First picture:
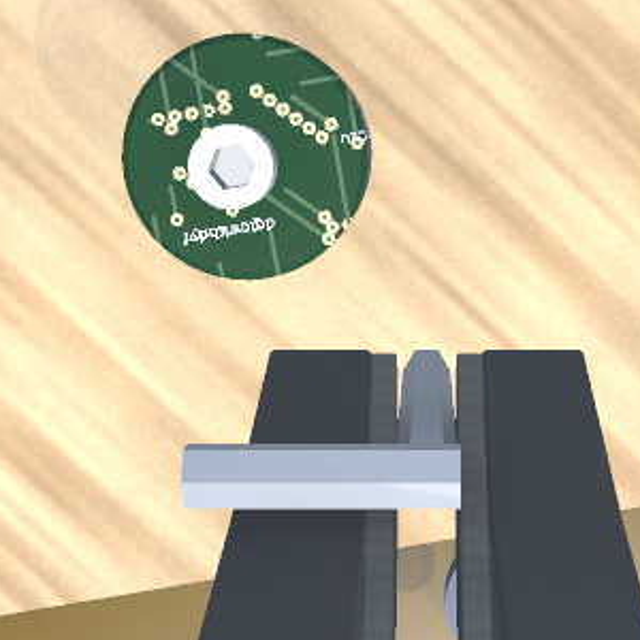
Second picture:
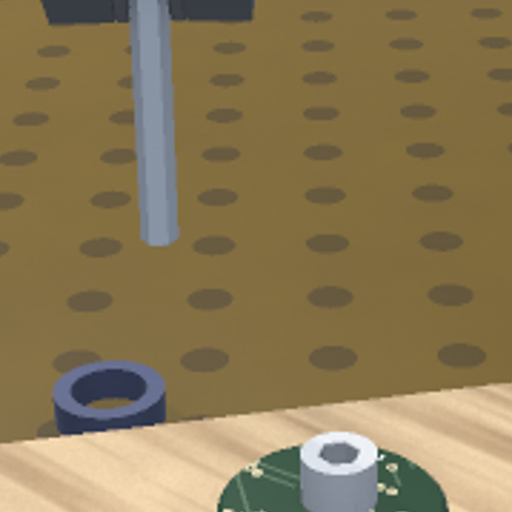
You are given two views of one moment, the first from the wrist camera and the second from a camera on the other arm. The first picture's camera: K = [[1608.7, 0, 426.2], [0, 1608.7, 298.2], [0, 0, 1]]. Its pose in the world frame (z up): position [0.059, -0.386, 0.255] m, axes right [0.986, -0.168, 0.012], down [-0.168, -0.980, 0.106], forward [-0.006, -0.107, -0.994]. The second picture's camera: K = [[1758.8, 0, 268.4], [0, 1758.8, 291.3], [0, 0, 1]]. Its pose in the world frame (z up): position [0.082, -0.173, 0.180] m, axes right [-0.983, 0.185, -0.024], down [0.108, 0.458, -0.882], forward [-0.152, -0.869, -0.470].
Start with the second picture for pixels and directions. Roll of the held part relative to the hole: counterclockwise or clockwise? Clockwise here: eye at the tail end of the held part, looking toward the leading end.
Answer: Clockwise
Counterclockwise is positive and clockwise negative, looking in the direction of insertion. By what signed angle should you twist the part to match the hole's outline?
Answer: +9.7°
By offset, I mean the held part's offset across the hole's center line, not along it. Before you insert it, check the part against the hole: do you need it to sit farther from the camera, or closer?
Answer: Closer
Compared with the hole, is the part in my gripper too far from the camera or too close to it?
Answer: It's too far from the camera.
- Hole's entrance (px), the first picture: [230, 167]
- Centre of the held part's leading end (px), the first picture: [426, 370]
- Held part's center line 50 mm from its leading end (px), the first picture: [426, 454]
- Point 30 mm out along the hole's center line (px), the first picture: [202, 173]
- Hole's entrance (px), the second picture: [339, 452]
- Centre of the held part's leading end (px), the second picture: [159, 240]
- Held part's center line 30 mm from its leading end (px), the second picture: [151, 55]
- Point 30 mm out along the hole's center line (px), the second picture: [338, 273]
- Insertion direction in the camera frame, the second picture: [0.02, 0.88, 0.47]
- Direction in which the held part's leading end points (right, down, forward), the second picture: [0.01, 0.88, 0.47]
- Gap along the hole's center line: 24.1 mm
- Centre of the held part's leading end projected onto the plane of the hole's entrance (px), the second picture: [167, 374]
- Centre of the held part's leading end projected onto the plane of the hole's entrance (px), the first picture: [424, 343]
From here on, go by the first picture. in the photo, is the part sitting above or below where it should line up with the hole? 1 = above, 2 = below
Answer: 2
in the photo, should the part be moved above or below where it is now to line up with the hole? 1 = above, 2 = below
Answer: 1
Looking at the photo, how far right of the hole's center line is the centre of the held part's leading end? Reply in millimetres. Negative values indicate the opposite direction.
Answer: 26.3
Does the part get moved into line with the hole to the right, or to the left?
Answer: left
